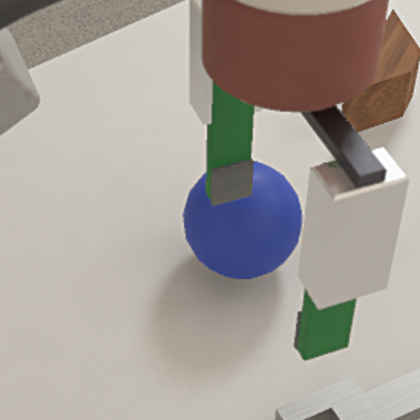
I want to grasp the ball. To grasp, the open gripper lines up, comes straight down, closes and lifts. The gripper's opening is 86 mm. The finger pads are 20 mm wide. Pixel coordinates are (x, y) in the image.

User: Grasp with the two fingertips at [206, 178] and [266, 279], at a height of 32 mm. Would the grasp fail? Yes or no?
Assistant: No
